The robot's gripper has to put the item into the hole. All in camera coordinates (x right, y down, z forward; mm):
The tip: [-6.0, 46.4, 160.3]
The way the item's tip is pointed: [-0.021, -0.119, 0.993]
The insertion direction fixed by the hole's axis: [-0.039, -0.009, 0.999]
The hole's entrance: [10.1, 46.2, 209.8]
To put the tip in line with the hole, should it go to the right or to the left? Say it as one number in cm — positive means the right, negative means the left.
+1.80
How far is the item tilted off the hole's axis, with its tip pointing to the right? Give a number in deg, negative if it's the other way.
+1.0
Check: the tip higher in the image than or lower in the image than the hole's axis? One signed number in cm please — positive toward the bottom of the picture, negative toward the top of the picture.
-0.02
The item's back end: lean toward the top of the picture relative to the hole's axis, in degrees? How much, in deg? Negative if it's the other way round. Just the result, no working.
-6.3
